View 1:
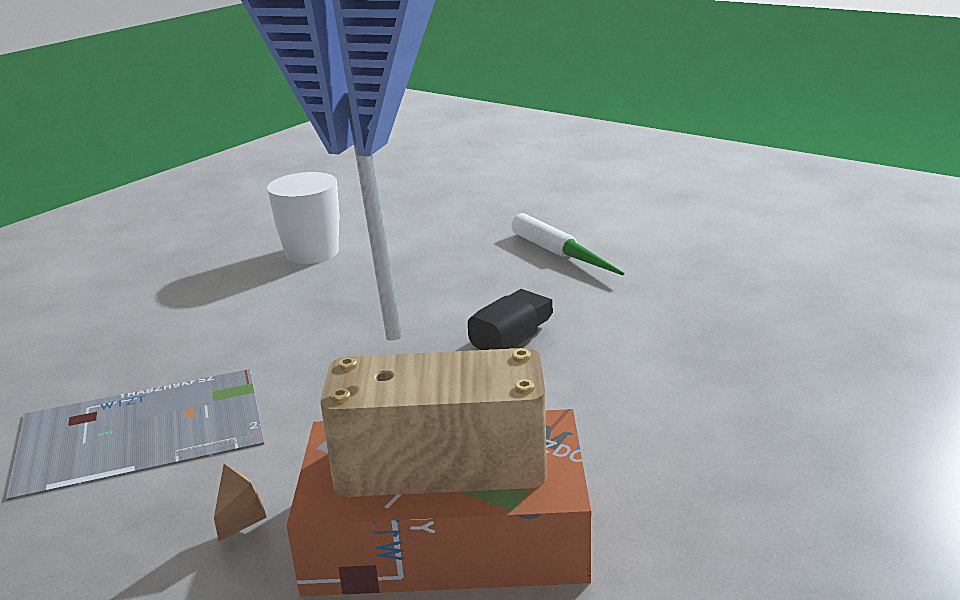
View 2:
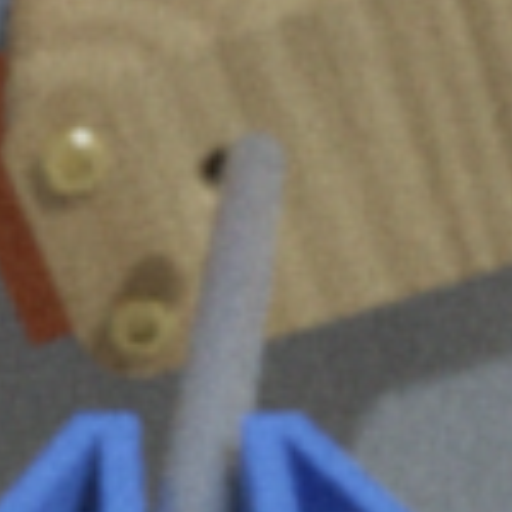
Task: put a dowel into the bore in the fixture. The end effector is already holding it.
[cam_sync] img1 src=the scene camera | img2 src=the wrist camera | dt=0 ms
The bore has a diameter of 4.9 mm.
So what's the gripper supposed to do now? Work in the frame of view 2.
Swing the dowel's tail end 6 degrees to the right and 9 degrees away from the viewer, pivoting on its tip. Move the dowel 2.3 mm to the left and 5.9 mm away from the viewer. Then push it straight in.
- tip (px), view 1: (394, 337)
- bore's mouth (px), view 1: (384, 375)
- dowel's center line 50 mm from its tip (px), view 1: (365, 163)
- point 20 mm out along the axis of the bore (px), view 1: (377, 313)
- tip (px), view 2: (255, 161)
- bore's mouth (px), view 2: (228, 177)
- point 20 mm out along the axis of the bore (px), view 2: (245, 302)
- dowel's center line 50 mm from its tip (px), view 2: (207, 447)
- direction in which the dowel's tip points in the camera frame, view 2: [0.13, -0.40, 0.90]
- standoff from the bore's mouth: 9.2 mm
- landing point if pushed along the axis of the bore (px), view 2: (246, 108)
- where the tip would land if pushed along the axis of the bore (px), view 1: (397, 365)
